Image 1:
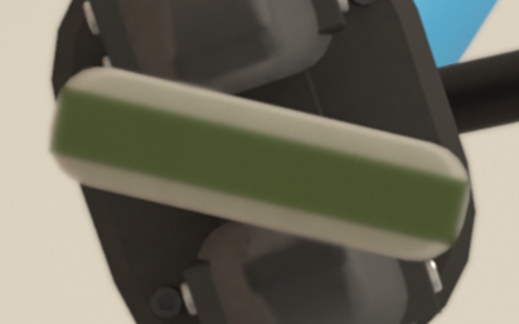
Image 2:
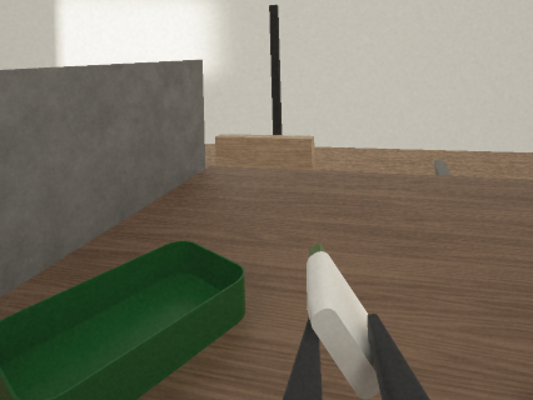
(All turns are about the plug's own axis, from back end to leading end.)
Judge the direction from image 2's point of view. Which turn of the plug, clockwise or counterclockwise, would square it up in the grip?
clockwise

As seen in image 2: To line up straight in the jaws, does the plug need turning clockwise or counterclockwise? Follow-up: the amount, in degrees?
32 degrees clockwise

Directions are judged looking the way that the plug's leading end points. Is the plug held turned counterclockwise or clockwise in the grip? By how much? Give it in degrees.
32 degrees counterclockwise

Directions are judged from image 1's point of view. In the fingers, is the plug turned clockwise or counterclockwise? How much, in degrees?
32 degrees clockwise
